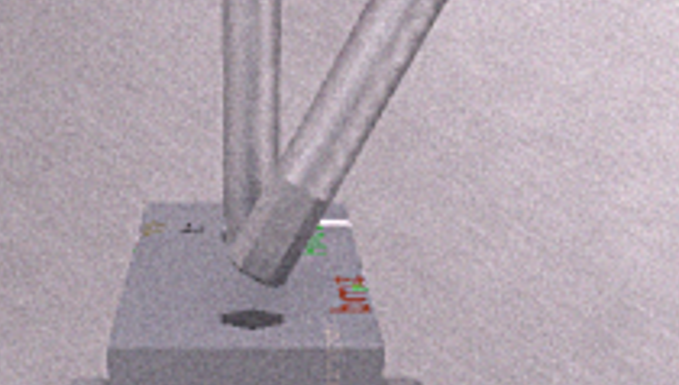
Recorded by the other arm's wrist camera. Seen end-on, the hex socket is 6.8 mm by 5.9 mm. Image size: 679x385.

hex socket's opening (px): [252, 316]
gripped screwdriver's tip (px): [253, 273]
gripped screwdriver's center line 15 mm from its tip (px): [329, 139]
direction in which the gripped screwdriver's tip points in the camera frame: [-0.48, 0.83, 0.29]
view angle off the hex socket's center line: 71 degrees
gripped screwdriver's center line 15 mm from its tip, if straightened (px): [253, 121]
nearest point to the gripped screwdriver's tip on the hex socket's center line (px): [252, 292]
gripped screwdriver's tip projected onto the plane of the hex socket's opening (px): [253, 296]

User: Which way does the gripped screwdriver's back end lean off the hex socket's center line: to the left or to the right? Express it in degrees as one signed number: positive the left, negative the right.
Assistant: -29

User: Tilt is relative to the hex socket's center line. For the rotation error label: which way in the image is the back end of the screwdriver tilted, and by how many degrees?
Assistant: Right, 29°

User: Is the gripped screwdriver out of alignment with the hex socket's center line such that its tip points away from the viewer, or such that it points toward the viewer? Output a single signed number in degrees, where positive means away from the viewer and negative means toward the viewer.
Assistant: -4

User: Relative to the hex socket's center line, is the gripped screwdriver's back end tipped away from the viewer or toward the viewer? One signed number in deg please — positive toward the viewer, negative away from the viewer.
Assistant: -4

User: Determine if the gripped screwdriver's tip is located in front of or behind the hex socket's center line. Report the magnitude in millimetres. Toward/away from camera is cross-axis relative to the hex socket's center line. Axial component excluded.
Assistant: 6 mm behind
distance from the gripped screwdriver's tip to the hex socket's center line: 6 mm
